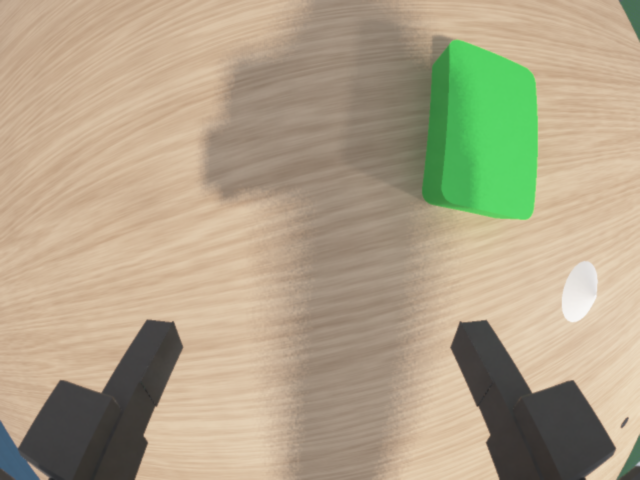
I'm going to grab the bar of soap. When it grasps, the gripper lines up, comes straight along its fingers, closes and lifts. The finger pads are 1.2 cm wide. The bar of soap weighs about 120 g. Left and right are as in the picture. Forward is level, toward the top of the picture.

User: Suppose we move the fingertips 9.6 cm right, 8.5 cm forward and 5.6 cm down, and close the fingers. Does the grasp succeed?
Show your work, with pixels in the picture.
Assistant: Open fingertips: (414, 127) and (546, 147)
Their height above the table: 1.6 cm
Way in: clear.
The fingers overlap it by 1.4 cm from their tips.
Width at the pads: 6.2 cm
Once gripped, the pads press on it about 5° from head-on.
Weight: about 120 g
Center of mass: (484, 131)
The pads can hold that.
Answer: Yes.

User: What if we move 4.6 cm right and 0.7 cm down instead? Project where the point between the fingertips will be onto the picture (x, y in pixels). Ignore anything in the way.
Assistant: (444, 327)

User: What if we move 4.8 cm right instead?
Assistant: (458, 333)
